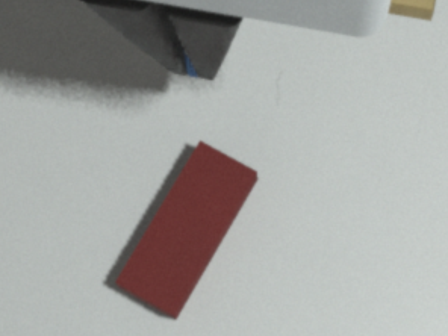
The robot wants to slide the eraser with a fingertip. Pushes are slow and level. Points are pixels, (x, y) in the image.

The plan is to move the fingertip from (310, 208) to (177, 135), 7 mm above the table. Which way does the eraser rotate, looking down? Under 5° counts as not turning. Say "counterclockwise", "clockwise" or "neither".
counterclockwise
